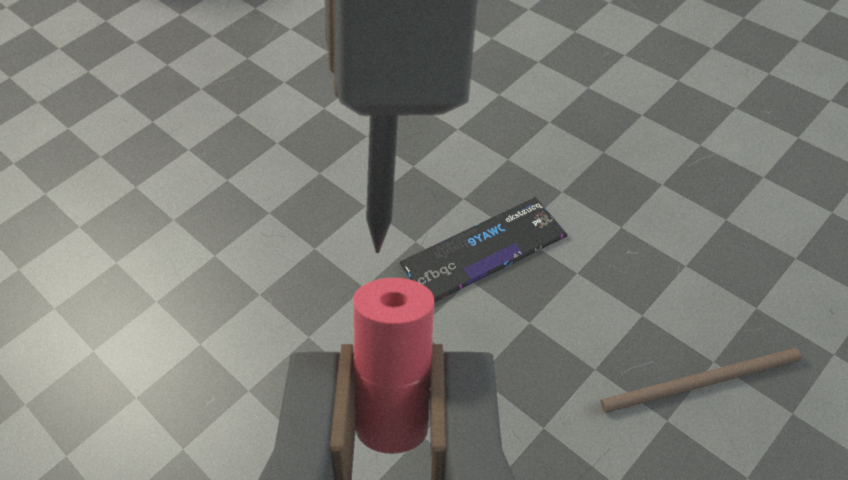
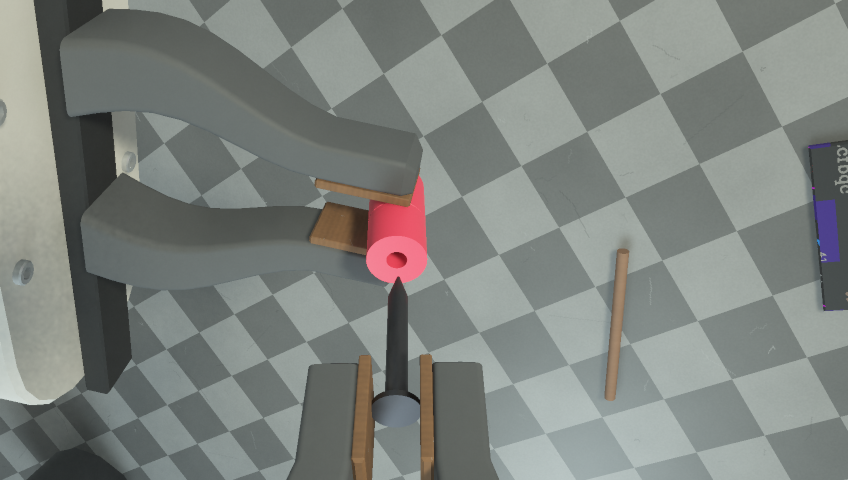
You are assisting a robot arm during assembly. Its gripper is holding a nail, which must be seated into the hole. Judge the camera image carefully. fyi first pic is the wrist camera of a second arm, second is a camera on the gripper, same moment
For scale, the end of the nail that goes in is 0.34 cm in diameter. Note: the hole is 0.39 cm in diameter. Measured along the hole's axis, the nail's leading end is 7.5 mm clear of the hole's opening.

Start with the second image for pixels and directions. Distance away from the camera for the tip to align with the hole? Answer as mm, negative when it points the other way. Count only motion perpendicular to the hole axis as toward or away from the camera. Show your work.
The second image: tip at (398, 277), hole at (396, 260)
The first image: tip at (377, 252), hole at (393, 299)
Let g be the gap along the axis, d the offset away from the second image's camera, and s the offset to the right in the second image
s ≈ 0.3 mm
In the second image it looks 3.0 mm out along the axis: 0.63 g + 0.78 d = 3.0
In the first image it looks -2.3 mm across the axis (right is positive): 0.99 d - 0.12 s = -2.3
Solving: g = 7.6 mm, d = -2.3 mm
Final answer: 2.3
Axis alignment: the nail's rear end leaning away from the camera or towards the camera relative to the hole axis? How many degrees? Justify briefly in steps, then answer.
Tip at (398, 277)
20 mm back along its center line: (396, 364)
If it were straight, that would be at (398, 361)
The difference has a component of 3.5 px away from the camera
At about 4.52 px/mm, that's 3.5 / 4.52 = 0.8 mm
Its rear end leans asin(0.8 / 20) = 2° that way, so its tip points towards the camera
Final answer: Away, 2 degrees
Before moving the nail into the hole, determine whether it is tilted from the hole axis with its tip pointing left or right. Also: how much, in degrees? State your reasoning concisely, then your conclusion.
Tip at (398, 277)
20 mm back along its center line: (396, 364)
If it were straight, that would be at (398, 361)
The difference has a component of 1.5 px left
At about 6.49 px/mm, that's 1.5 / 6.49 = 0.2 mm
Its rear end leans asin(0.2 / 20) = 1° that way, so its tip points right
Final answer: Right, 1 degree
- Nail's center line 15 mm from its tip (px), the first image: (382, 148)
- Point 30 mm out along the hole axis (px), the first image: (396, 90)
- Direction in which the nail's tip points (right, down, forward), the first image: [-0.07, 0.86, 0.50]
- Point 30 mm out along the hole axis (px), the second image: (396, 383)
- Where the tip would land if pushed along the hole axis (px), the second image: (398, 250)
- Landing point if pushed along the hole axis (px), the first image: (377, 299)
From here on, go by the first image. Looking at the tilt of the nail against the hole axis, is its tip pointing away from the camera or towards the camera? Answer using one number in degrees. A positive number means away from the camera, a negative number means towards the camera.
0
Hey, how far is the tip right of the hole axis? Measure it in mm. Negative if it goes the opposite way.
-2.3
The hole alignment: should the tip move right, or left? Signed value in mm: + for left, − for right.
-2.3
